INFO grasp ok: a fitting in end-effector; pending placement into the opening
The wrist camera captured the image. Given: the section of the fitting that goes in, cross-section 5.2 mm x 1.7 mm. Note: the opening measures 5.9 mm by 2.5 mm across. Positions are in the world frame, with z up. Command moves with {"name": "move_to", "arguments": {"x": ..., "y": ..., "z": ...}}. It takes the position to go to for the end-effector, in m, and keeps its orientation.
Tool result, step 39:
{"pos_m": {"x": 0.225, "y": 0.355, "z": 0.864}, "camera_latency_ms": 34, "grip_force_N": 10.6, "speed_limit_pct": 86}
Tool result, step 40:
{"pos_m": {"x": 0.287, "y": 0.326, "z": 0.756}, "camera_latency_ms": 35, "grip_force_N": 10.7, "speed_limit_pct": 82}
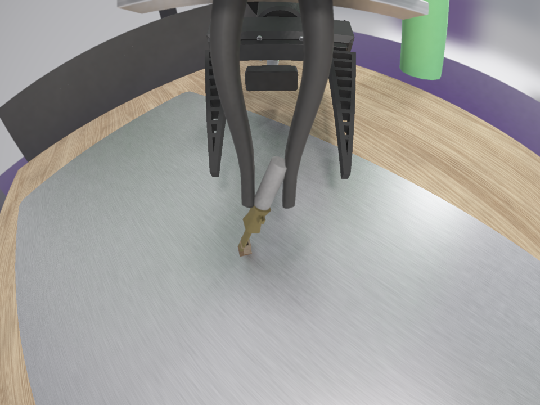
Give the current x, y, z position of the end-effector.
{"x": 0.287, "y": 0.326, "z": 0.756}

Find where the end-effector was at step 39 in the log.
{"x": 0.225, "y": 0.355, "z": 0.864}
